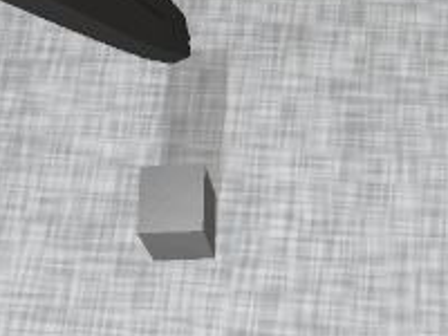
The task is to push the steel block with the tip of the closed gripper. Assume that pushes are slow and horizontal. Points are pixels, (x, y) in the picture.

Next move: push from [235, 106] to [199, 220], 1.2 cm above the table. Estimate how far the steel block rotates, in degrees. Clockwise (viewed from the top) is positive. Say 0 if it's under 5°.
50
